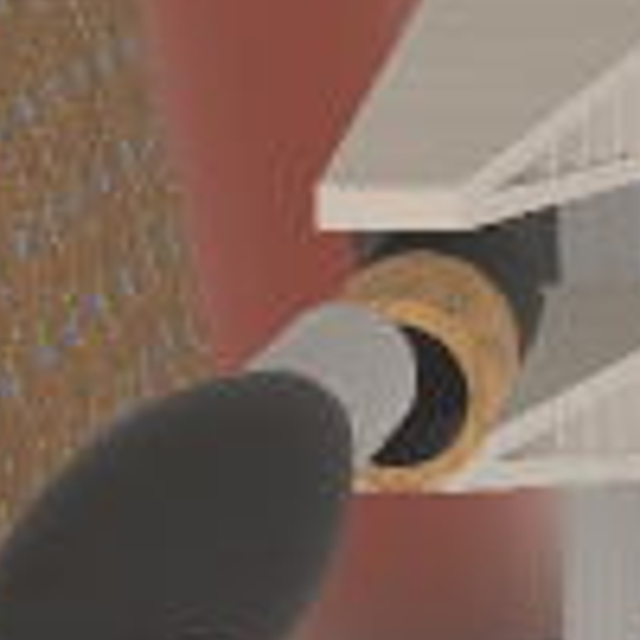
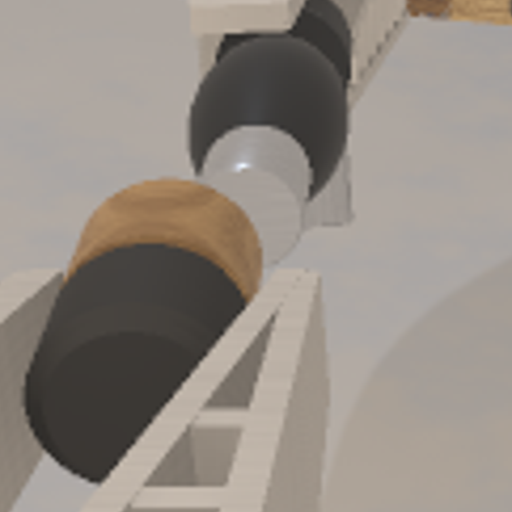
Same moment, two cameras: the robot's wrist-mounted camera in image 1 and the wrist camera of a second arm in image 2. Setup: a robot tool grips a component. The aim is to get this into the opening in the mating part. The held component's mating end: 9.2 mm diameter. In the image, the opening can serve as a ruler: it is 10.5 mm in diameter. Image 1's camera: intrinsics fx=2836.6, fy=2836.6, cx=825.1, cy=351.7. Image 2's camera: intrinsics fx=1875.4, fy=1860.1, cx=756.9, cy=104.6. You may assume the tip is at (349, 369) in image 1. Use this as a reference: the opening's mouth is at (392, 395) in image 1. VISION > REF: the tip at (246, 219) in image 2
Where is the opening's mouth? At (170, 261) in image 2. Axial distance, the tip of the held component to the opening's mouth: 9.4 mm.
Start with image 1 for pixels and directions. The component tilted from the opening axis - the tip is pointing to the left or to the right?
Right

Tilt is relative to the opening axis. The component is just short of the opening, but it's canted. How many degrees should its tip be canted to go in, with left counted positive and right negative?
+4°

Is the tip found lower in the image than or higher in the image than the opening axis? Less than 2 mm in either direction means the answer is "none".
Higher

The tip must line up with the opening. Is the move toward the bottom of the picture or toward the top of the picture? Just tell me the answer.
Down
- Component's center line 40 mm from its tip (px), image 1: (120, 615)
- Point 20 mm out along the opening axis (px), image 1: (327, 501)
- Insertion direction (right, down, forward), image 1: [0.05, -0.31, 0.95]
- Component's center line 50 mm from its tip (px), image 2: (280, 80)
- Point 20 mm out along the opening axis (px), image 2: (194, 171)
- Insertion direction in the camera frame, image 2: [0.19, 0.32, -0.93]
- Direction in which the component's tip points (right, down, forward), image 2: [0.19, 0.24, -0.95]
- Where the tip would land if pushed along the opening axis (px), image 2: (237, 265)
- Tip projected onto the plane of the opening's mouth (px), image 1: (378, 325)

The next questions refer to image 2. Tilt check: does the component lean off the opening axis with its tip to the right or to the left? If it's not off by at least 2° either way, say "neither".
neither

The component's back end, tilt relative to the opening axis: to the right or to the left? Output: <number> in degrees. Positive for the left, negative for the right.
-1
